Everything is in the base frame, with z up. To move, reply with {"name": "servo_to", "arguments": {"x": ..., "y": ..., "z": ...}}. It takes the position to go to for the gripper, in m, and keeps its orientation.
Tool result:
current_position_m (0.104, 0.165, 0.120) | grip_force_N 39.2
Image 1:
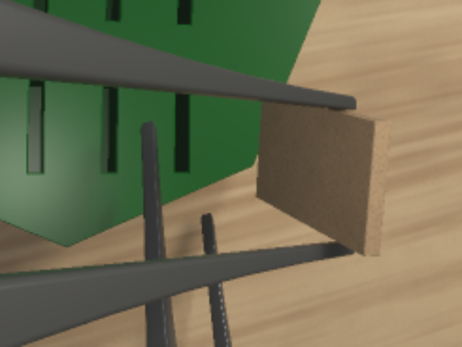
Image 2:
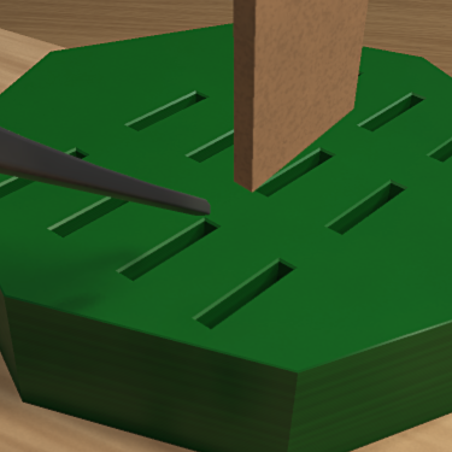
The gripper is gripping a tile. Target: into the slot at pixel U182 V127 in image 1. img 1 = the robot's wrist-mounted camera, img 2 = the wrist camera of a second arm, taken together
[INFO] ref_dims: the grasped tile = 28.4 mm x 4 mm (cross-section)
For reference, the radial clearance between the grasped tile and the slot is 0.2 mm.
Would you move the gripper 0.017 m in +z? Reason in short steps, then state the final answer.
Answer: Now at (0.104, 0.165, 0.120)
Move by (0.000, 0.000, 0.017)
x: 0.104 + 0.000 = 0.104
y: 0.165 + 0.000 = 0.165
z: 0.120 + 0.017 = 0.137
Final answer: {"name": "servo_to", "arguments": {"x": 0.104, "y": 0.165, "z": 0.137}}
